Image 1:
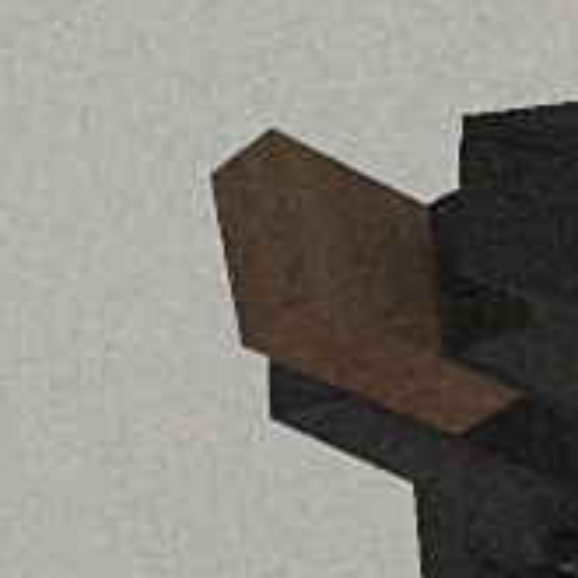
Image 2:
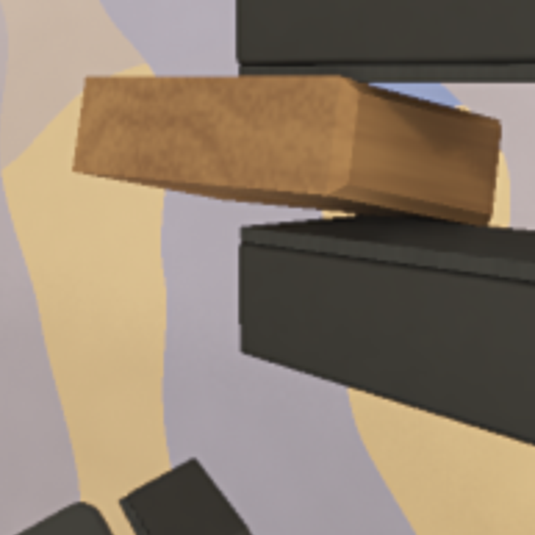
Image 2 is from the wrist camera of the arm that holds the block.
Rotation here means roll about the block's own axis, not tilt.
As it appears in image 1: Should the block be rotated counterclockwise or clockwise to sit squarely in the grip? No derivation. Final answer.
clockwise
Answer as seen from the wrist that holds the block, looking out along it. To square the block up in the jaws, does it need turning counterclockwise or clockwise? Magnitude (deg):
11° counterclockwise
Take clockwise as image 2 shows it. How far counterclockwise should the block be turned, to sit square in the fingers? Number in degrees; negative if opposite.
11
